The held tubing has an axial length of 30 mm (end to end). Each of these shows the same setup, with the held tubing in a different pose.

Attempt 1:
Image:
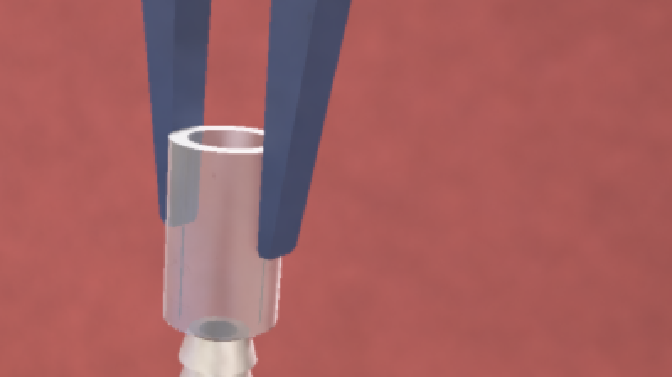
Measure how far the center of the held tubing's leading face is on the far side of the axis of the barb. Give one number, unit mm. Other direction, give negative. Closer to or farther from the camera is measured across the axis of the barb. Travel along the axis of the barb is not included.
0.0
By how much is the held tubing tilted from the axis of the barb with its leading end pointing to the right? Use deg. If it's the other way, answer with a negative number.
0
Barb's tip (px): (219, 328)
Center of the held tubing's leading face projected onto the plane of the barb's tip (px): (219, 328)
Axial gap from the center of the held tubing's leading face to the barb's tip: 2.1 mm

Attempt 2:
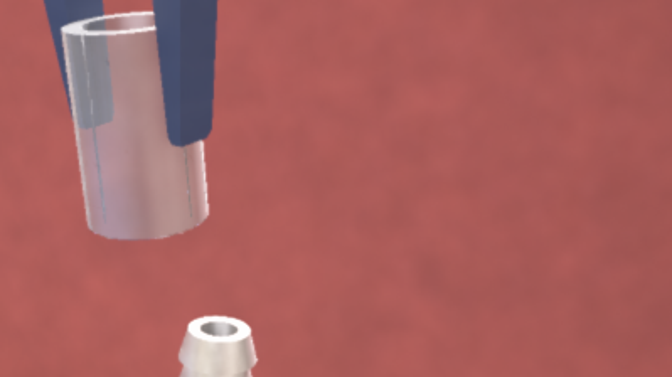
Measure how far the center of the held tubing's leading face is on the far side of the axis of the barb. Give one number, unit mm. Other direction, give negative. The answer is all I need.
-3.5
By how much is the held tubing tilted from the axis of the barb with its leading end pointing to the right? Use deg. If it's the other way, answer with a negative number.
7
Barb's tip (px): (219, 328)
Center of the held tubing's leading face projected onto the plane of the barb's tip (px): (144, 334)
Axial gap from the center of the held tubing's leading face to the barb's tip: 19.5 mm

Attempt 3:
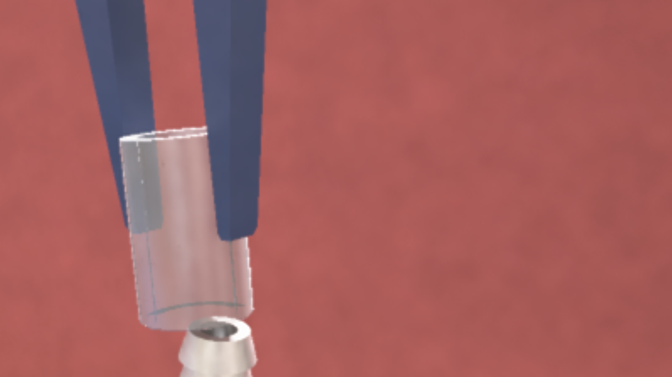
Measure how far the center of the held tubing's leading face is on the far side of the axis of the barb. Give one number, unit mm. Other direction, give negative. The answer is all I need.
-0.6
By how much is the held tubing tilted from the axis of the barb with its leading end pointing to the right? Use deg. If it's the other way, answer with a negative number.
8
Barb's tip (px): (219, 328)
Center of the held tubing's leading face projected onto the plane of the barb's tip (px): (195, 329)
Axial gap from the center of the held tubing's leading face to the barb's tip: 2.4 mm

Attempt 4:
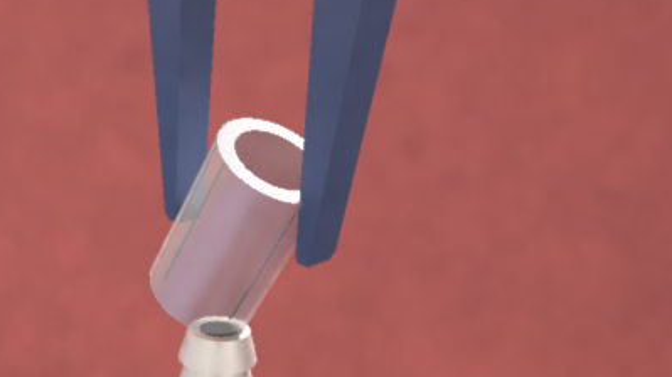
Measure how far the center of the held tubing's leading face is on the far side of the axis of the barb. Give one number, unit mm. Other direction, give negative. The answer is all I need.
4.3
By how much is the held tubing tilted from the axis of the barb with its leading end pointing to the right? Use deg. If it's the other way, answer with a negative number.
-20
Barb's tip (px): (219, 328)
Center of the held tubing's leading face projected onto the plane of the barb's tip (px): (200, 317)
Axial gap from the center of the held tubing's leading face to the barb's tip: 4.6 mm

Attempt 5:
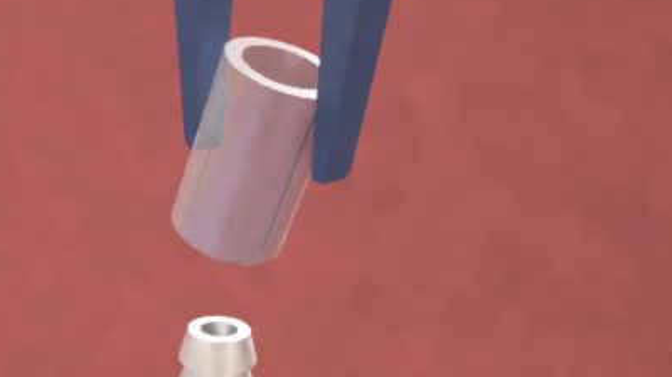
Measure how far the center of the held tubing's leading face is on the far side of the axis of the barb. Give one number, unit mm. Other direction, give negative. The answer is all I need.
4.2
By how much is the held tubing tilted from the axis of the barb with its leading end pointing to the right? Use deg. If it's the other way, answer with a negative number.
-14
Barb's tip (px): (219, 328)
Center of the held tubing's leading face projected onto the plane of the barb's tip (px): (221, 318)
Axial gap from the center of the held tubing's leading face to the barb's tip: 15.6 mm

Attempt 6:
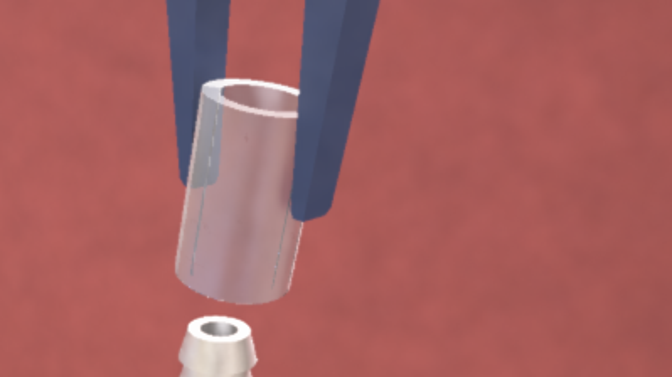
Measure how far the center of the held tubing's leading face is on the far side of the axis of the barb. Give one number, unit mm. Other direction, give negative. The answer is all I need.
-1.1
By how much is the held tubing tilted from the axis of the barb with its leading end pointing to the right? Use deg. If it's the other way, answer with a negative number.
-6
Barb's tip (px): (219, 328)
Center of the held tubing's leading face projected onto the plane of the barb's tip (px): (228, 332)
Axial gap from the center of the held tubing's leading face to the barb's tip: 9.6 mm

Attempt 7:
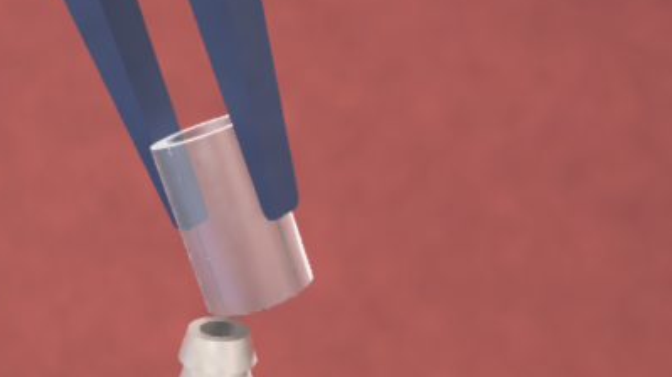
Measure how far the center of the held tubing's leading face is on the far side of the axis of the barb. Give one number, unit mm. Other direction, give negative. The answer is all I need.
7.8
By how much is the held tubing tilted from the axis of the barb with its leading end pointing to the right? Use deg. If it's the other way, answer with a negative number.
22
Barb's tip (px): (219, 328)
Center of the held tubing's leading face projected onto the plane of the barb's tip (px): (259, 313)
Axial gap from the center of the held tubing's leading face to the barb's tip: 3.5 mm

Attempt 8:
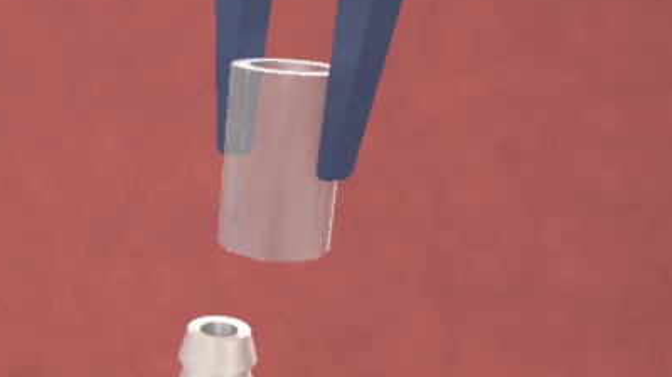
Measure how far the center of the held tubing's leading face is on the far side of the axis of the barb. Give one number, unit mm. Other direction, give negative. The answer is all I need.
8.8
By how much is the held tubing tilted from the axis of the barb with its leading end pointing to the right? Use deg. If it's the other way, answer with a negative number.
-1
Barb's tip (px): (219, 328)
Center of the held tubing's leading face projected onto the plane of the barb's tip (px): (268, 311)
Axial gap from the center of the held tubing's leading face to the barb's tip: 12.2 mm
